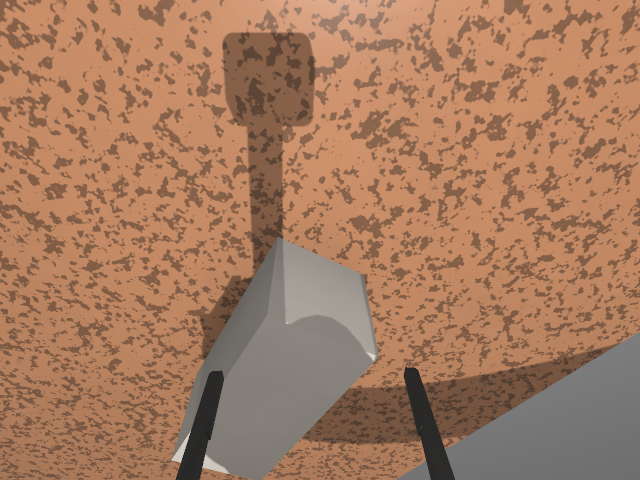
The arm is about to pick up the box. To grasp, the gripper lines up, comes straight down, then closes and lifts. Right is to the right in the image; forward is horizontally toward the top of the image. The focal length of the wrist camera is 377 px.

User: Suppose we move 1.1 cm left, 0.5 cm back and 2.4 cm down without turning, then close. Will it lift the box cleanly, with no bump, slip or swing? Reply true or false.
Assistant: false
